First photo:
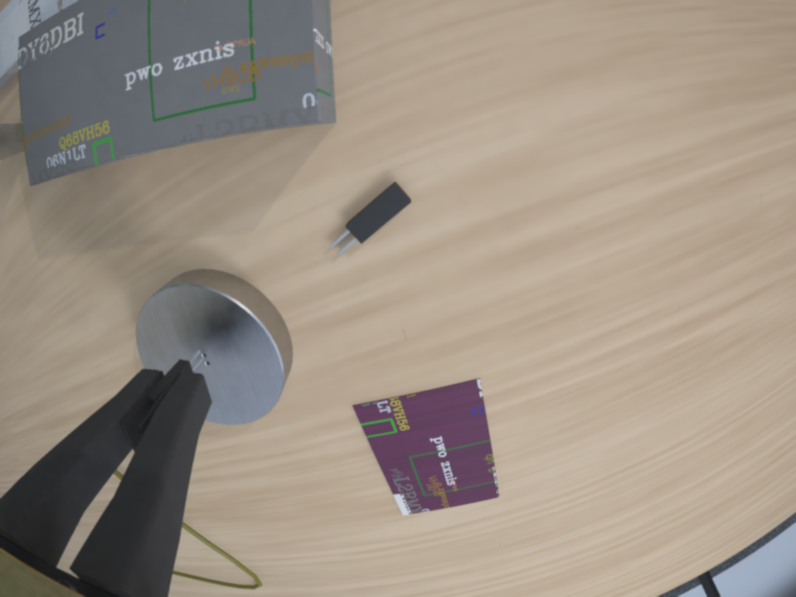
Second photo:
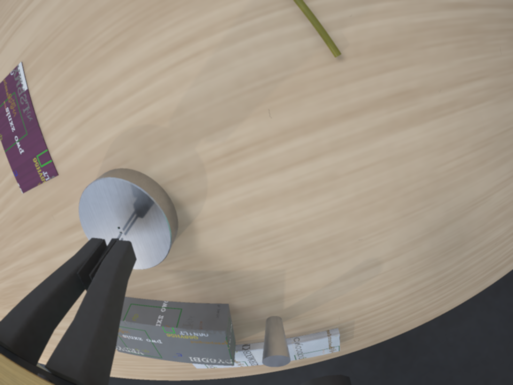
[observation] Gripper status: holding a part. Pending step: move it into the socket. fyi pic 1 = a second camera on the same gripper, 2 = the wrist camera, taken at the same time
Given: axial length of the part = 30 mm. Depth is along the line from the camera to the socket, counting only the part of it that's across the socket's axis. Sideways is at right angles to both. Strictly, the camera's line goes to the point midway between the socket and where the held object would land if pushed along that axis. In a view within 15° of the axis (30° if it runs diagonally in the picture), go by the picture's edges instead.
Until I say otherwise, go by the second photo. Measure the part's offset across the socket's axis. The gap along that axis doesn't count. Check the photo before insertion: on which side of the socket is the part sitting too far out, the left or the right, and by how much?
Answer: The right, 2.8 mm

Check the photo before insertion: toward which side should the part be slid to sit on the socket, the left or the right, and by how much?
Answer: The left, 2.8 mm

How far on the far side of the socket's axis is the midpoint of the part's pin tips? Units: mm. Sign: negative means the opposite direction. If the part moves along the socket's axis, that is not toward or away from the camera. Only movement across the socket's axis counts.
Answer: 1.3

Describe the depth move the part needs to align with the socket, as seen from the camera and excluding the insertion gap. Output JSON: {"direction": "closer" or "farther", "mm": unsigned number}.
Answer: {"direction": "closer", "mm": 1.3}

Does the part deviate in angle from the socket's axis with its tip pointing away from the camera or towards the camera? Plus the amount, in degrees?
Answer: Unclear from this view: probably between 12 degrees towards and 17 degrees away. I'd look again from closer, or from another side.

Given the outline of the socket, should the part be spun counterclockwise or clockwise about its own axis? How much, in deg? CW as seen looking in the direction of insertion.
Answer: Hard to tell from this view: somewhere between 4 degrees counterclockwise and 32 degrees counterclockwise. A closer look or another angle would help.

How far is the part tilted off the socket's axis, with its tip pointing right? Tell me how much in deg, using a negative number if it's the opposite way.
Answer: -4

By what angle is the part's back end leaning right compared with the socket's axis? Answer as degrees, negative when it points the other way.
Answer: 4
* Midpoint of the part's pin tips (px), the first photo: (200, 354)
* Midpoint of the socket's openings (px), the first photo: (205, 359)
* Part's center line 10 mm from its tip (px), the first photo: (186, 370)
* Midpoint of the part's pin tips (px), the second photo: (121, 236)
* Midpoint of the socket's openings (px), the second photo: (119, 230)
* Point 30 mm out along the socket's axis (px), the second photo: (96, 262)
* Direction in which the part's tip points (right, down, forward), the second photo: [-0.15, -0.37, 0.92]
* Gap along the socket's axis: 1.3 mm
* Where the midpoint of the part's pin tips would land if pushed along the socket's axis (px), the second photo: (122, 234)
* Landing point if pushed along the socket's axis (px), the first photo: (201, 353)

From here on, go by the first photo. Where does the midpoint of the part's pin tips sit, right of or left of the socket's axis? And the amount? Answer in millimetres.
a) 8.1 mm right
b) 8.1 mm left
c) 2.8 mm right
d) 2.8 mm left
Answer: d

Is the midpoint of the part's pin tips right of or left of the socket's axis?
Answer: Left
